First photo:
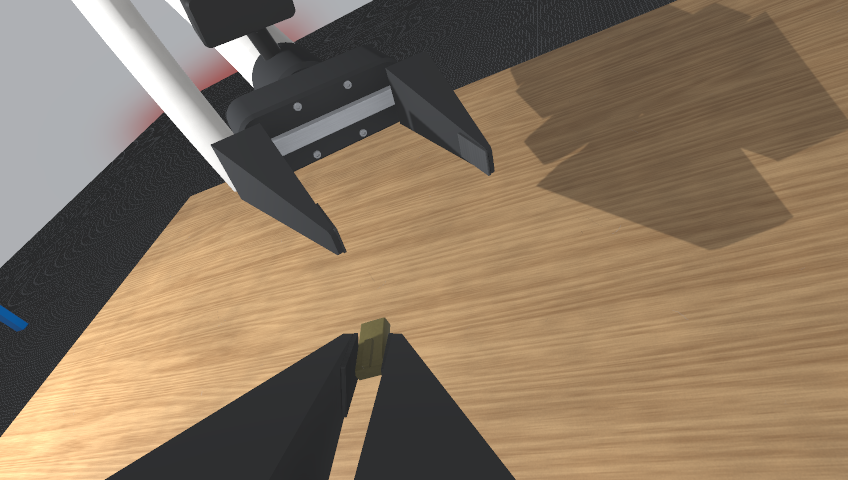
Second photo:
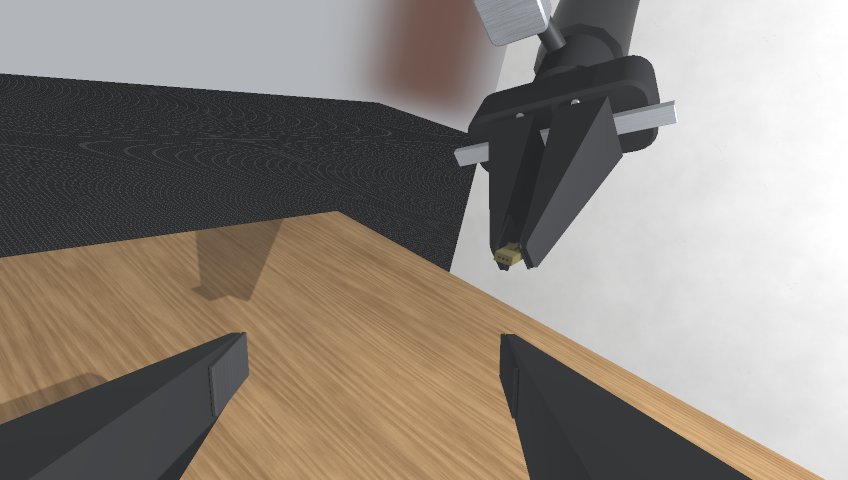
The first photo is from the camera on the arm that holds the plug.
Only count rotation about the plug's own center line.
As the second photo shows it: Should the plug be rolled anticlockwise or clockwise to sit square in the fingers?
Anticlockwise
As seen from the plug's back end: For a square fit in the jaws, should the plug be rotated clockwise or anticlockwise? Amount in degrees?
24 degrees clockwise
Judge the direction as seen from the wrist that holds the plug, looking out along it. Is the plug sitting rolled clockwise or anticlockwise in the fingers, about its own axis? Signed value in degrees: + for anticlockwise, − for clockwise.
24
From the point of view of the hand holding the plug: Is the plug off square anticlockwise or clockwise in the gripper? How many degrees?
24 degrees anticlockwise
